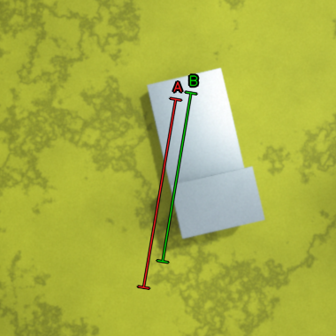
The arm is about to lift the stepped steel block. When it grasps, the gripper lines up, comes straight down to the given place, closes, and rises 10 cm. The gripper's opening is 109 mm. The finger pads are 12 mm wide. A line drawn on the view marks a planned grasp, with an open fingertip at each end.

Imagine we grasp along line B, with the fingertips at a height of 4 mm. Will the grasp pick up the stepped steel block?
No.
